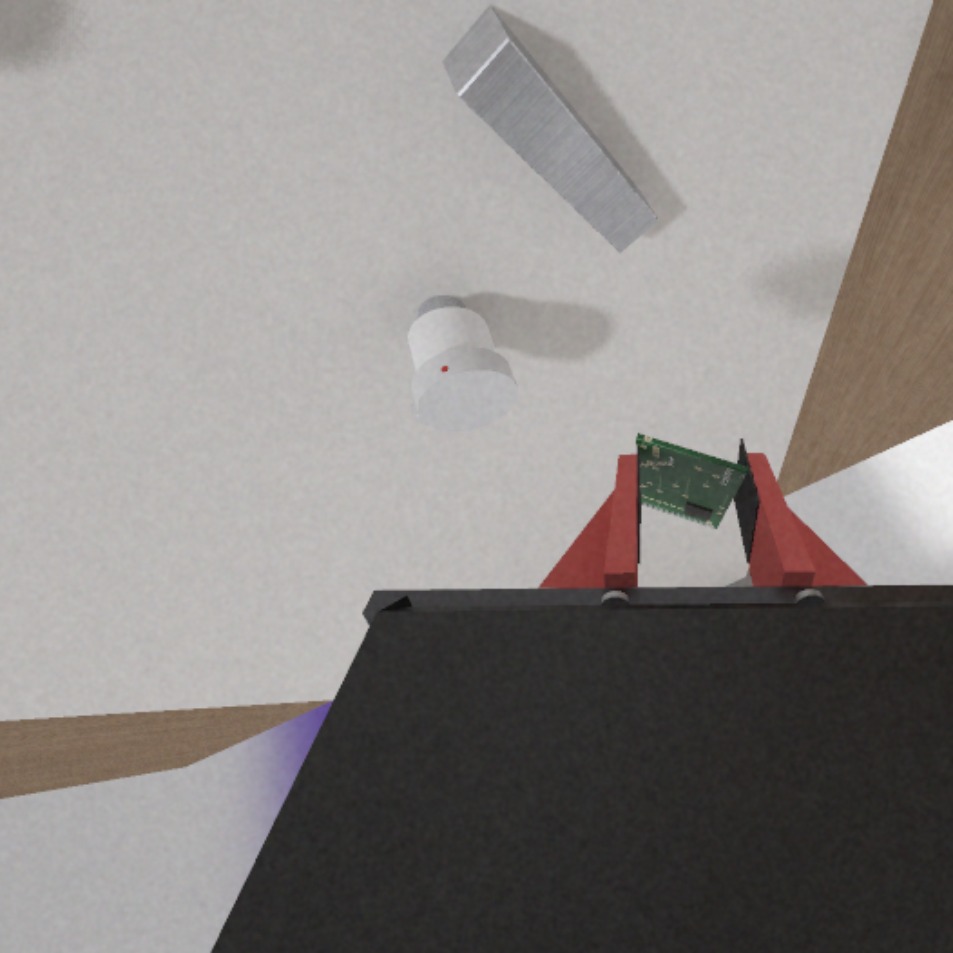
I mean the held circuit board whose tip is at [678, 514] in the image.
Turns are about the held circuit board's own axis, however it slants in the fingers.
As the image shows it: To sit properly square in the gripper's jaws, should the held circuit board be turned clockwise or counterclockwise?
Counterclockwise
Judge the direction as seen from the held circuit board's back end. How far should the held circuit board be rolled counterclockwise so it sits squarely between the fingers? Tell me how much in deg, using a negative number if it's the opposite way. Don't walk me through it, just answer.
19
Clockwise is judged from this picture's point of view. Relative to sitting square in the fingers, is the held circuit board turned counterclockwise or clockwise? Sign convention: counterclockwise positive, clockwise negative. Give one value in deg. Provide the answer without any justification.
-19
